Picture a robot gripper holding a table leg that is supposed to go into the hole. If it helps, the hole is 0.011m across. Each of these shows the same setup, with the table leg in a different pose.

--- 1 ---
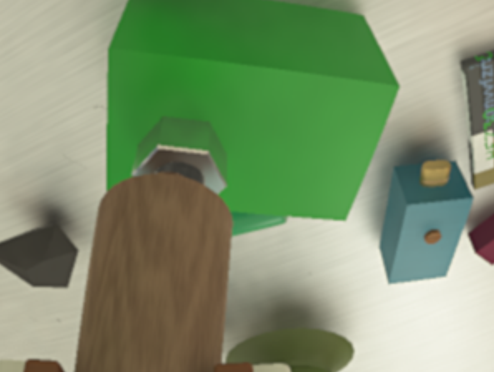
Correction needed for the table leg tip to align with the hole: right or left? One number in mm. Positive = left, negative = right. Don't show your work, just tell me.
-2.1
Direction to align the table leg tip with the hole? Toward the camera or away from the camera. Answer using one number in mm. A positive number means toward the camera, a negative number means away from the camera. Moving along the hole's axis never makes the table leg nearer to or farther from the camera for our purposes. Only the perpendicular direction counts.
-0.4
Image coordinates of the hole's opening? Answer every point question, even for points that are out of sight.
[179, 181]
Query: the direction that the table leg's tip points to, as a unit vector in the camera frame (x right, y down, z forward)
[0.01, -0.57, 0.82]

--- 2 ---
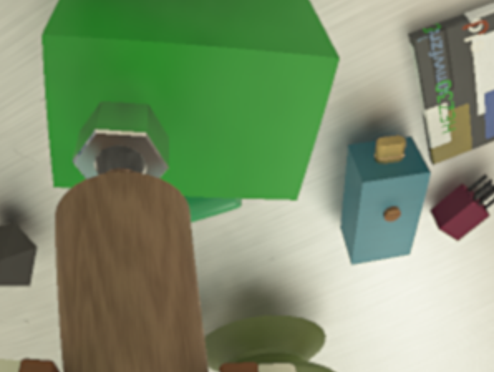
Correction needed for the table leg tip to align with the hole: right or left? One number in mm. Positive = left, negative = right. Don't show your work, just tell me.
0.4
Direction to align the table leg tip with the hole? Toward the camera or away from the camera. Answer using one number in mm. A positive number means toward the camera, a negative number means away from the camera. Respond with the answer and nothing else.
2.0
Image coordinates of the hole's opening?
[120, 166]
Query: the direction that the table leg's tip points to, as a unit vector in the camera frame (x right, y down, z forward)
[-0.18, -0.59, 0.79]

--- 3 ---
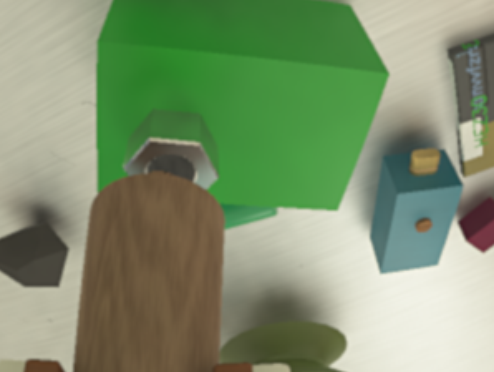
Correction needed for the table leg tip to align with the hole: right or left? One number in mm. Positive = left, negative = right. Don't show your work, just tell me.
-2.2
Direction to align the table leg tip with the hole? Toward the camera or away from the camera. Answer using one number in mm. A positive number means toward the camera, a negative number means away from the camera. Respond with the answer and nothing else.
1.2
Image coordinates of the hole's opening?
[171, 174]
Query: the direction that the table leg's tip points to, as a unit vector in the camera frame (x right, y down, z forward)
[-0.02, -0.58, 0.82]

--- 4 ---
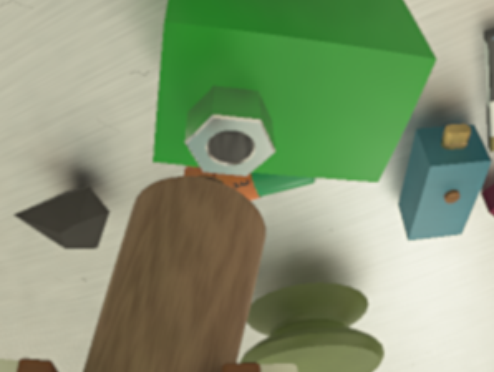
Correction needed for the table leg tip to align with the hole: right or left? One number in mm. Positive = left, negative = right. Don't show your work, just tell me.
-5.1
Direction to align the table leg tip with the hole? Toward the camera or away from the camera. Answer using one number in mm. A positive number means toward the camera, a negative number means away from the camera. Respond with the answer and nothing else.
0.8
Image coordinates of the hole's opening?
[230, 148]
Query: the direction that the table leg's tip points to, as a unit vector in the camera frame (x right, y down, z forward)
[0.16, -0.56, 0.81]

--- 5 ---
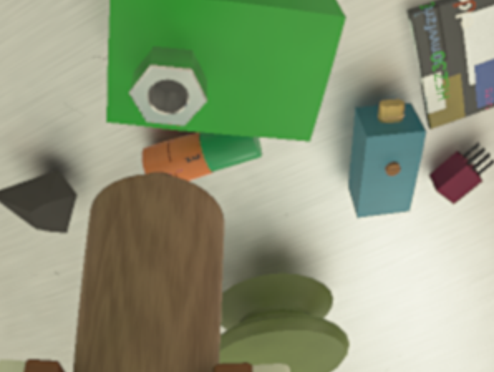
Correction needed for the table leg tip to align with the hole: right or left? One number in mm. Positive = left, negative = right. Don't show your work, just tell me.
0.0
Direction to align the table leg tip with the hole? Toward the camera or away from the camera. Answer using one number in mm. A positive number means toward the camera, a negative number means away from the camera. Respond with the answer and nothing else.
0.0
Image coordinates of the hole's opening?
[168, 97]
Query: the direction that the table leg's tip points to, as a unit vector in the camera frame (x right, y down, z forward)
[-0.03, -0.57, 0.82]

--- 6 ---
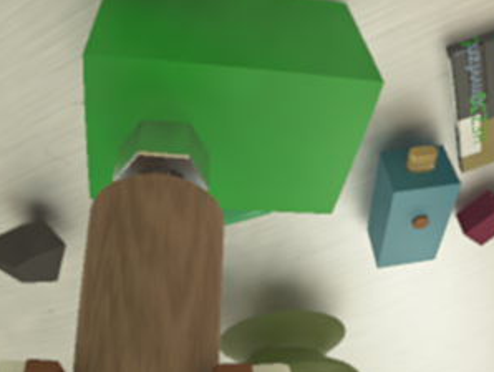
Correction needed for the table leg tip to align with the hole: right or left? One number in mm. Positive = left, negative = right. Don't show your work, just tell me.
-0.3
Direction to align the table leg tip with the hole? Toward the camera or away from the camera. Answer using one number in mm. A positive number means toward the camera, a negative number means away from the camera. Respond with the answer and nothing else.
0.1
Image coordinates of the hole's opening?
[161, 185]
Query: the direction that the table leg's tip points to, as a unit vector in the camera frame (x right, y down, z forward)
[-0.03, -0.57, 0.82]

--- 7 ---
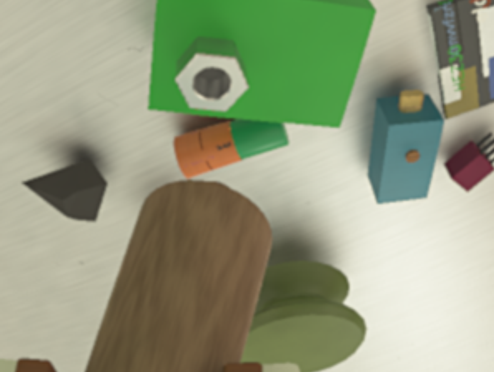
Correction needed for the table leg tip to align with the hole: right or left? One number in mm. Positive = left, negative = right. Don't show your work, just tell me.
0.0
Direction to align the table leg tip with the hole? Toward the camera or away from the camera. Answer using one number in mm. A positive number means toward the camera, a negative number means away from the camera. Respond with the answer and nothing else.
0.1
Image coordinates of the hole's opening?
[212, 84]
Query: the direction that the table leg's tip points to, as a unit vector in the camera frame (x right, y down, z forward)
[0.19, -0.53, 0.83]

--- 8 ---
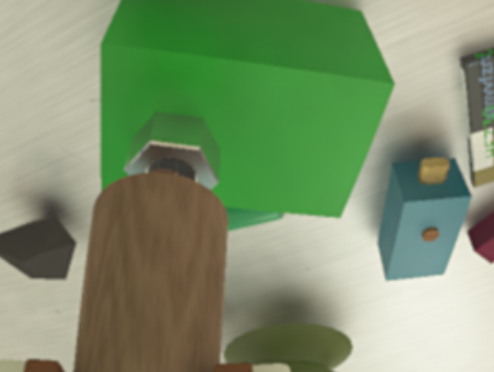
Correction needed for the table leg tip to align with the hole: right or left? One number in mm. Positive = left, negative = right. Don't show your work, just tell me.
-1.4
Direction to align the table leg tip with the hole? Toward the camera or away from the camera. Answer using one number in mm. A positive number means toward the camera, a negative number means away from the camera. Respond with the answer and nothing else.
-0.3
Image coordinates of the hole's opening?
[171, 176]
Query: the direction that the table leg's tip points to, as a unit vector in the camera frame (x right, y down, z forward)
[-0.01, -0.59, 0.81]
